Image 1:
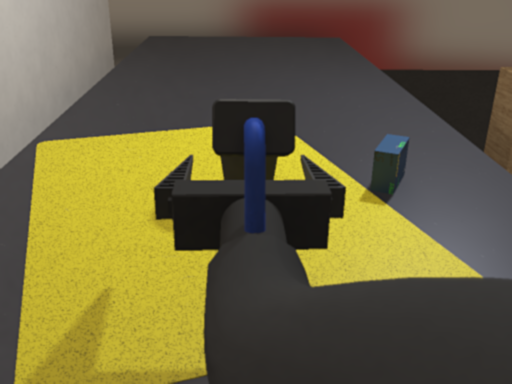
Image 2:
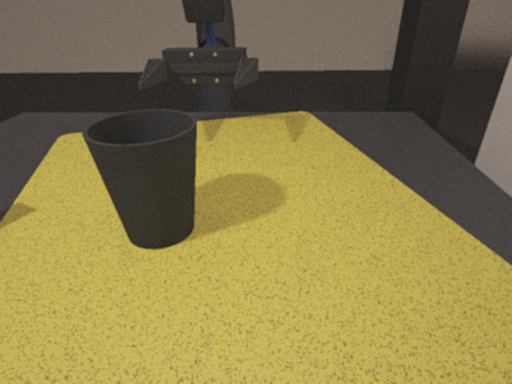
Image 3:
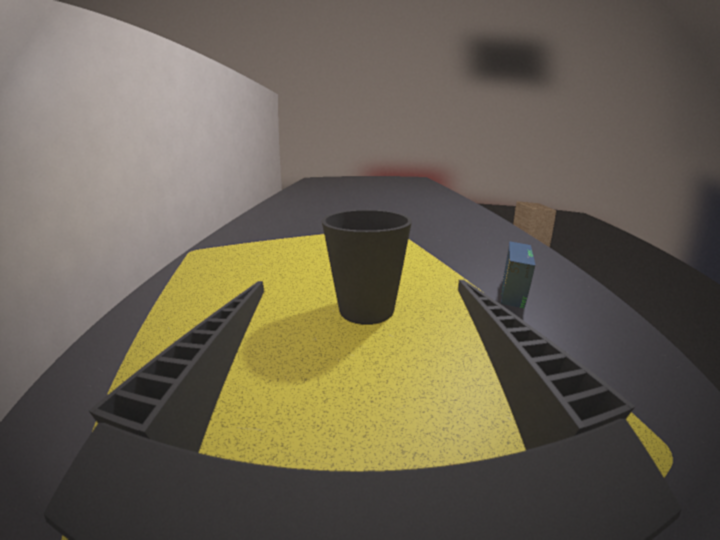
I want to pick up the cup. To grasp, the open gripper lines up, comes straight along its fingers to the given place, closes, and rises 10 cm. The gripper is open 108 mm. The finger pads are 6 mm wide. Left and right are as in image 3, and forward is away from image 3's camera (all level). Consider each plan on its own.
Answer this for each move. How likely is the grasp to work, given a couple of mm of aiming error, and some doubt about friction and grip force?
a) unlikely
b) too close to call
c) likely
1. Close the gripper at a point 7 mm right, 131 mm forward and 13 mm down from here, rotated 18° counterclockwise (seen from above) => c
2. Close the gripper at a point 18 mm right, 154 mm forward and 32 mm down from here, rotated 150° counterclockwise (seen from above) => b
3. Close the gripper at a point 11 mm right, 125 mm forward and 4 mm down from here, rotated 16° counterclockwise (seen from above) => c
